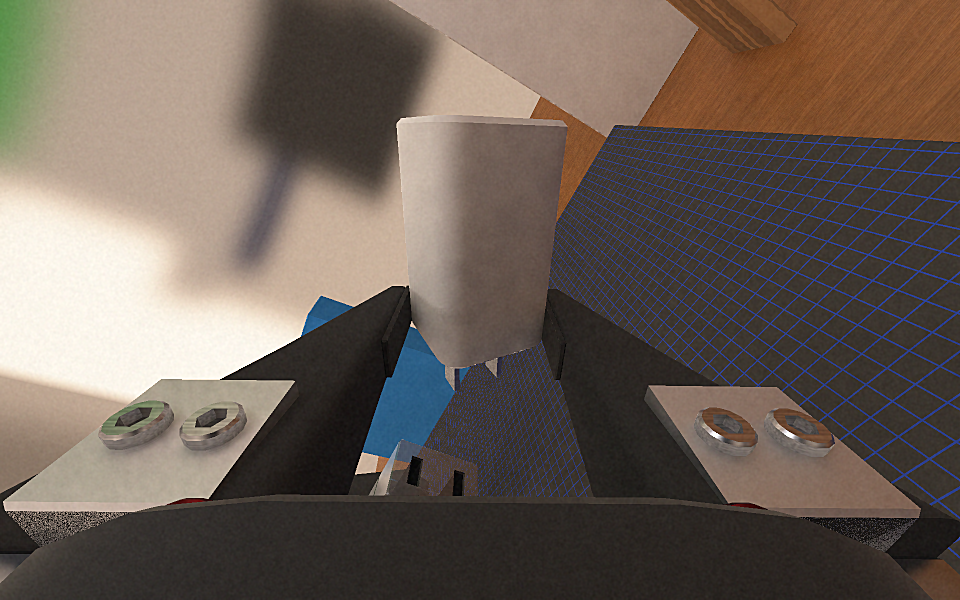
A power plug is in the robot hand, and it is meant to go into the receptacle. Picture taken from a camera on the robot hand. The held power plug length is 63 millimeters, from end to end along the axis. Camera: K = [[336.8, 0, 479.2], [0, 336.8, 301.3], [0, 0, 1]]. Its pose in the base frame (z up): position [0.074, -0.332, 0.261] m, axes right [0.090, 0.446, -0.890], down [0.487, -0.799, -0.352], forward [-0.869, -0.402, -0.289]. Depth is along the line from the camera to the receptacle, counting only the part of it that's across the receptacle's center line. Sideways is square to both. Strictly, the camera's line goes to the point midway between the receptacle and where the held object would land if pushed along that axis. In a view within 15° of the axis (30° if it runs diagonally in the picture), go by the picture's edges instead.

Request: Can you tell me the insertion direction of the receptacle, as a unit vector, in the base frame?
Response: [0.00, -1.00, 0.01]

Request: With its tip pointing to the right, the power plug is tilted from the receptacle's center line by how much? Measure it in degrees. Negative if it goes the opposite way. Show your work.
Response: Tip at (473, 377)
50 mm back along its center line: (476, 191)
If it were straight, that would be at (574, 216)
The difference has a component of 92.0 px to the left
At about 4.55 px/mm, that's 92.0 / 4.55 = 20.2 mm
Its tail end leans asin(20.2 / 50) = 24° that way, so its tip points to the right
Answer: +24

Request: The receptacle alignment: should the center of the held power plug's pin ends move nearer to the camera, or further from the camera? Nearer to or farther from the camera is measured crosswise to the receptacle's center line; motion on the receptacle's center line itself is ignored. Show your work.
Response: Tip at (473, 377), receptacle at (437, 477)
Gap along the axis ≈ 23.3 mm
Pushed straight in, it lands at (439, 431)
Its miss has a component of 38.4 px further from the camera
Scale that way ≈ 2.81 px/mm
Offset = 38.4 / 2.81 = 13.7 mm
Answer: Nearer

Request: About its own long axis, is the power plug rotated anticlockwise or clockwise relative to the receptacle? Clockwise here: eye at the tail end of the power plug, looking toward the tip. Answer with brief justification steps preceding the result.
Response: Across its tip, its midline runs from (449, 385) to (495, 370)
Matched to the receptacle, that would run from (447, 377) to (498, 378)
So it's rolled about 27° anticlockwise
Answer: Anticlockwise

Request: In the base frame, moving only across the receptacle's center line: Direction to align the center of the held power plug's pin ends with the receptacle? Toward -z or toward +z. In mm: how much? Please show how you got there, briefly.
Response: Move to the right ≈ 6.7 mm, along [0.46, -0.01, -0.89]
Move further from the camera ≈ -13.7 mm, along [-0.89, 0.00, -0.46]
z: 6.7 × -0.89 + -13.7 × -0.46 = 0.3 mm
Answer: +z, 0.3 mm

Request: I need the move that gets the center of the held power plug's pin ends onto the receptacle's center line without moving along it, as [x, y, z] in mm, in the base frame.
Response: [15.2, 0.0, 0.4]

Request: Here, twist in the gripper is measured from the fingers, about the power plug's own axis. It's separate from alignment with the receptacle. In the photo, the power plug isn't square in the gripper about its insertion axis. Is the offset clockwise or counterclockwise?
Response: Counterclockwise

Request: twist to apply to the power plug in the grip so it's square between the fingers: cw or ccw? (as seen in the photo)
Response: cw

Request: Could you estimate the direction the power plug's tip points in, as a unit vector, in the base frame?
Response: [0.05, -0.90, -0.42]

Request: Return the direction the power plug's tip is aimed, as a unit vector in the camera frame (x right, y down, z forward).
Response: [-0.02, 0.90, 0.45]

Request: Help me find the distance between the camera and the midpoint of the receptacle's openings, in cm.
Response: 10.2 cm
